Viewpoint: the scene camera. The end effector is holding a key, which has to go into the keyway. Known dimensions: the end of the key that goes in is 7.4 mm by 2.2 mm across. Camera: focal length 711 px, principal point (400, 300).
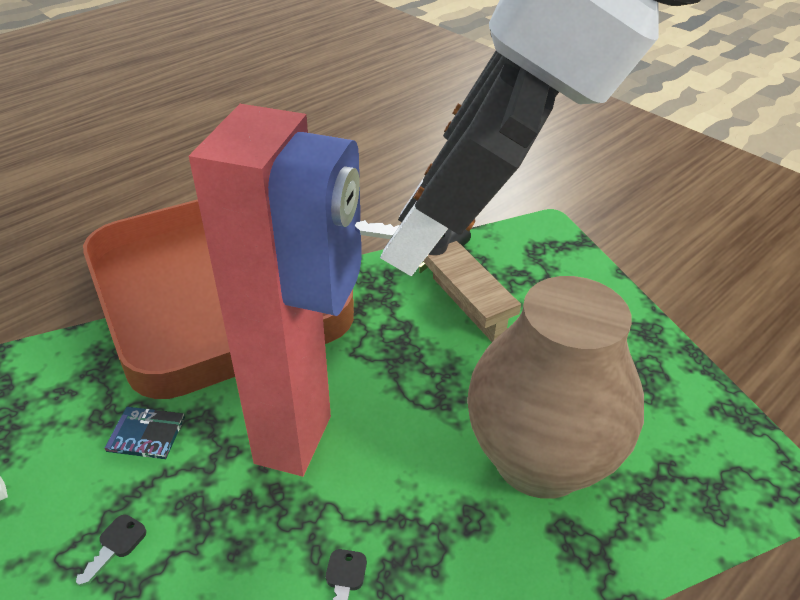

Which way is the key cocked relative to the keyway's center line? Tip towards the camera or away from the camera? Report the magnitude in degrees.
0°
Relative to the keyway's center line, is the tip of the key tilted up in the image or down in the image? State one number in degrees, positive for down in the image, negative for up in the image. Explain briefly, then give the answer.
Tip at (355, 226)
30 mm back along its center line: (428, 236)
If it were straight, that would be at (428, 239)
The difference has a component of 3.1 px up in the image
At about 2.55 px/mm, that's 3.1 / 2.55 = 1.2 mm
Its tail end leans asin(1.2 / 30) = 2° that way, so its tip points down in the image
Final answer: 2
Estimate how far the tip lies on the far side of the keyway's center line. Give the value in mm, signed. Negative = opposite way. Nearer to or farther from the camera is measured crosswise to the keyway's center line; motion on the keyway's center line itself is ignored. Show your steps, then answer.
Tip at (355, 226), keyway at (350, 197)
Gap along the axis ≈ 2.2 mm
Pushed straight in, it lands at (350, 225)
Its miss has a component of 5.4 px away from the camera
Scale that way ≈ 0.72 px/mm
Offset = 5.4 / 0.72 = 7.5 mm
Final answer: 7.5
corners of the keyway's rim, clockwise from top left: (353, 189), (353, 195), (346, 206), (346, 200)
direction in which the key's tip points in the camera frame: [-0.97, -0.16, 0.21]
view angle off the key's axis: 74°
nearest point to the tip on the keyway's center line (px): (355, 198)
